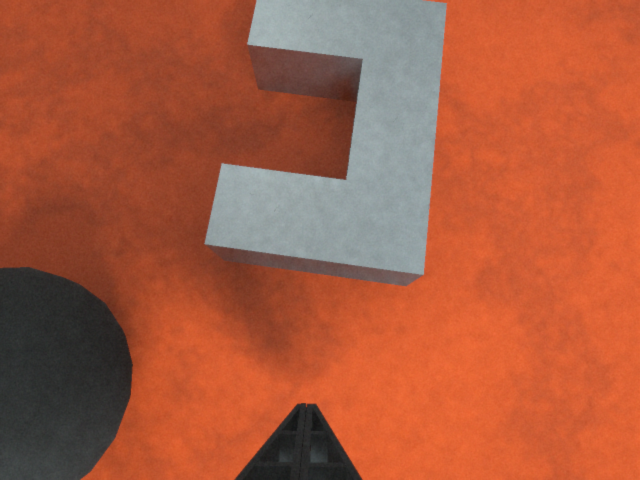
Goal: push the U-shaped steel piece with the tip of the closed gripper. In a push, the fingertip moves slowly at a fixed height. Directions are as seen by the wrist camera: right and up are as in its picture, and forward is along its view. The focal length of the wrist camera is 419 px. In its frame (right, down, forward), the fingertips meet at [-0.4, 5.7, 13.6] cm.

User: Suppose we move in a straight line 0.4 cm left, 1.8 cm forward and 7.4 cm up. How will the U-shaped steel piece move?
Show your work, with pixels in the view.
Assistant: The push goes from [306, 416] to [296, 195].
In the view, it goes mostly up.
The center of mass is at [347, 135]. Projected to the push's height, it's at [348, 129].
The push's line passes left of the center of mass.
Pushing up, left of the center of mass, turns it clockwise.
Answer: It slides, and turns clockwise by about 10° (seen from above).

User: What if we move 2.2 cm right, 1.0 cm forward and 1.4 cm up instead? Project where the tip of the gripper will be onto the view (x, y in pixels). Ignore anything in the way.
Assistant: [371, 363]

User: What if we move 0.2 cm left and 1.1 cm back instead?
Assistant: [300, 431]
